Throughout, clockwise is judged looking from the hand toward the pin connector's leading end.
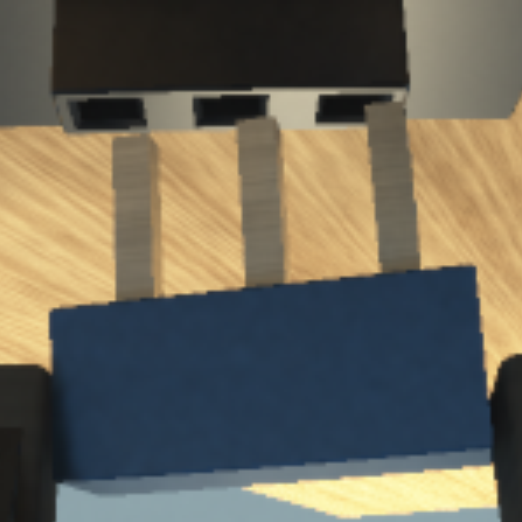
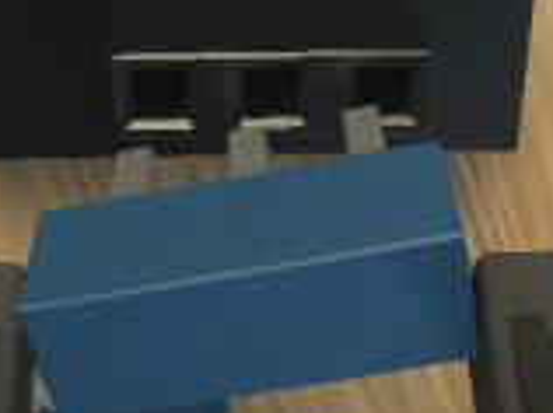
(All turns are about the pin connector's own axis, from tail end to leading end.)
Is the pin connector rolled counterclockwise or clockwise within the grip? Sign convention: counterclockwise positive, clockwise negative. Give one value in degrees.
+12

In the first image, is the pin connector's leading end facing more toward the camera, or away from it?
Away
